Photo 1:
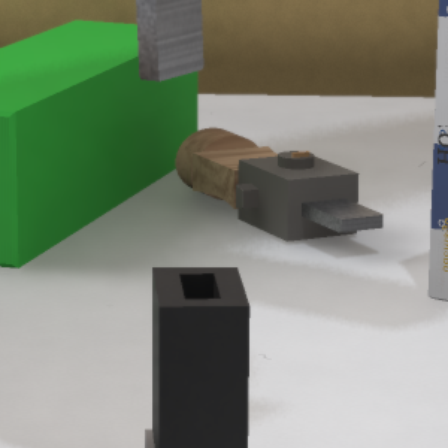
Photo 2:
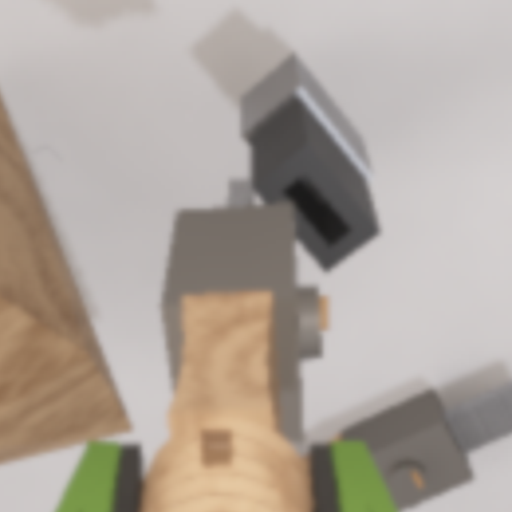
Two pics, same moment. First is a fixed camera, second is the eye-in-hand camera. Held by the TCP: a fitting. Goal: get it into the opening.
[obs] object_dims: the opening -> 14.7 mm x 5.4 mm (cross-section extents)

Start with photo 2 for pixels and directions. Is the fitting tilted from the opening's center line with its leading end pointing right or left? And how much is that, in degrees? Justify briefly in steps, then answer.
Leading end at (243, 216)
50 mm back along its center line: (234, 390)
If it were straight, that would be at (249, 384)
The difference has a component of 15.4 px left
At about 8.16 px/mm, that's 15.4 / 8.16 = 1.9 mm
Its tail end leans asin(1.9 / 50) = 2° that way, so its leading end points right
So: right, 2 deg

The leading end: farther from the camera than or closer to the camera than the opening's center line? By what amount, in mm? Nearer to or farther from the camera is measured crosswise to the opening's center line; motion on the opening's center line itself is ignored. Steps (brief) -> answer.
Photo 2: leading end at (243, 216), opening at (317, 211)
Photo 1: leading end at (172, 74), opening at (199, 286)
Let g be the gap along the axis, d the offset away from photo 2's camera, and s the offset to the right in photo 2
s ≈ -12.6 mm
In photo 2 it looks -1.3 mm out along the axis: 0.4 g + 0.91 d + 0.07 s = -1.3
In photo 1 it looks 32.9 mm out along the axis: 0.96 g - 0.23 d - 0.13 s = 32.9
Solving: g = 29.4 mm, d = -13.4 mm
So: closer, 13.4 mm

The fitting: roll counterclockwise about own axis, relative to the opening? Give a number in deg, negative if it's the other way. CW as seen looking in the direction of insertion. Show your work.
Across its leading end, its midline runs from (233, 217) to (254, 215)
Matched to the opening, that would run from (235, 222) to (251, 210)
So it's rolled about 36° clockwise
So: -36
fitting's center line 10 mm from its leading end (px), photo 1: (169, 10)
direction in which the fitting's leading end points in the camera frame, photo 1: [0.00, 0.96, 0.29]
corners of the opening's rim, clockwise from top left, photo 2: (281, 191), (304, 173), (352, 230), (330, 247)
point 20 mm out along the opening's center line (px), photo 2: (325, 258)
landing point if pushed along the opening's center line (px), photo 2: (241, 149)
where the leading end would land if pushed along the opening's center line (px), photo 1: (171, 256)
